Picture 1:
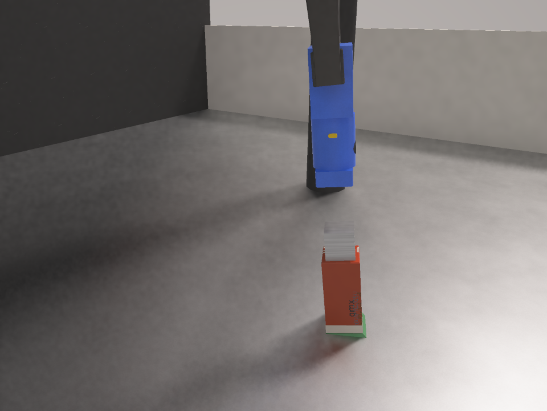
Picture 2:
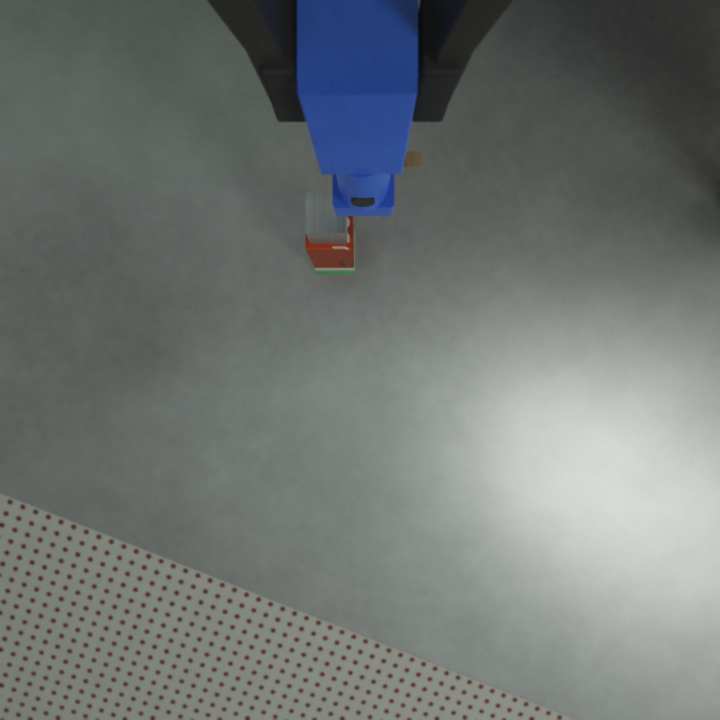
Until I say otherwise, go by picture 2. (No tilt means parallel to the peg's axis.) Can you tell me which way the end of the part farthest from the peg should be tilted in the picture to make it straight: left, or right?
Right
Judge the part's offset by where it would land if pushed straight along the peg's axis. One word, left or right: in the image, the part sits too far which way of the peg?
right
